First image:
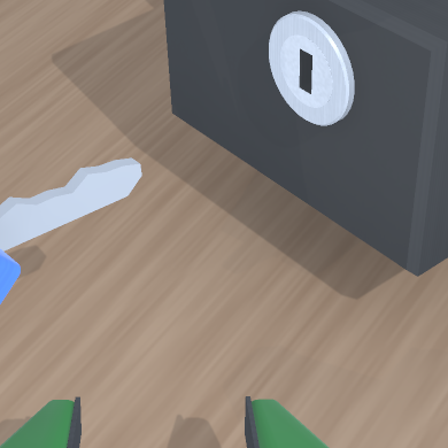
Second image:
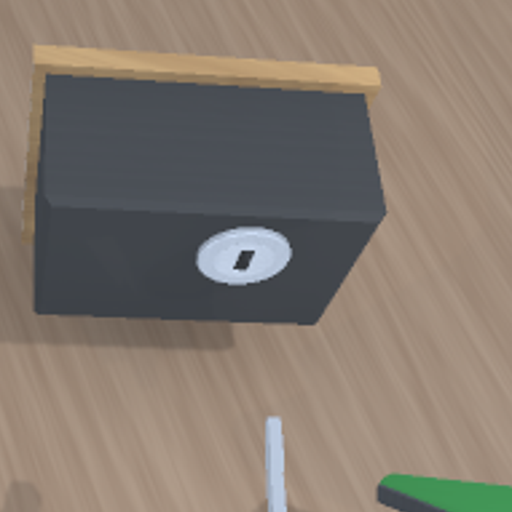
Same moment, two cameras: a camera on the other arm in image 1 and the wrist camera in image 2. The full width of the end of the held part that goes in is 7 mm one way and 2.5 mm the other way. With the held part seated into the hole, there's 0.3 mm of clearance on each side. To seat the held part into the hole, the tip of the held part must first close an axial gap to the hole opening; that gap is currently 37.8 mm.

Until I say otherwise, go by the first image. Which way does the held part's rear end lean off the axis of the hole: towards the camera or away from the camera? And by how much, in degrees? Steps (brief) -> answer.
Tip at [136, 166]
20 mm back along its center line: [25, 215]
If it were straight, that would be at [29, 221]
The difference has a component of 1.4 px away from the camera
At about 2.27 px/mm, that's 1.4 / 2.27 = 0.6 mm
Its rear end leans asin(0.6 / 20) = 2° that way, so its tip points towards the camera
Answer: 2° away

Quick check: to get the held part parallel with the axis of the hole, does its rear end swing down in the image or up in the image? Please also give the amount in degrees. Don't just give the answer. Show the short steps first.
Tip at [136, 166]
20 mm back along its center line: [25, 215]
If it were straight, that would be at [29, 221]
The difference has a component of 7.7 px up in the image
At about 6.75 px/mm, that's 7.7 / 6.75 = 1.1 mm
Its rear end leans asin(1.1 / 20) = 3° that way, so its tip points down in the image
Answer: 3° down

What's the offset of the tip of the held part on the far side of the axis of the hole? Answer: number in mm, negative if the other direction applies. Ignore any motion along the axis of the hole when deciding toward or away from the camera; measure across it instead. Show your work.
The first image: tip at [136, 166], hole at [305, 71]
The second image: tip at [273, 419], hole at [243, 260]
Let g be the gap along the axis, d the offset away from the first image's camera, and s the offset downward in the first image
s ≈ 1.2 mm
In the first image it looks 29.4 mm out along the axis: 0.81 g + 0.58 d = 29.4
In the second image it looks 2.6 mm across the axis (right is positive): -0.92 d + 0.4 s = 2.6
Solving: g = 37.9 mm, d = -2.3 mm
Answer: -2.3

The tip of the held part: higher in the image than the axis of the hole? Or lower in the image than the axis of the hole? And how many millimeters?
1.2 mm lower

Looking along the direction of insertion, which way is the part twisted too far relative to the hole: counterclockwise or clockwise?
counterclockwise
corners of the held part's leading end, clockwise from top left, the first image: [131, 157], [140, 163], [141, 175], [133, 169]
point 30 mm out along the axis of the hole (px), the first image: [166, 142]
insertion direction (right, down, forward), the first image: [0.80, -0.47, 0.38]
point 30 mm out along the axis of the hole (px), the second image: [256, 384]
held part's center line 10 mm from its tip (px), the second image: [275, 465]
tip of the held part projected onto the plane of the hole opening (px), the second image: [255, 259]
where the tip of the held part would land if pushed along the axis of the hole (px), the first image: [316, 74]

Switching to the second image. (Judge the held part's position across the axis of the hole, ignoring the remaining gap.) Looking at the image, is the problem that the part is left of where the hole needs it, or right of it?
It's right of it.

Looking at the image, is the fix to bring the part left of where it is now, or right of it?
The fix is to bring it left.

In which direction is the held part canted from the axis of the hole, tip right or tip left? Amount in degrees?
3° right

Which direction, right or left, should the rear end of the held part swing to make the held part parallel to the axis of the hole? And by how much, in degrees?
3° right
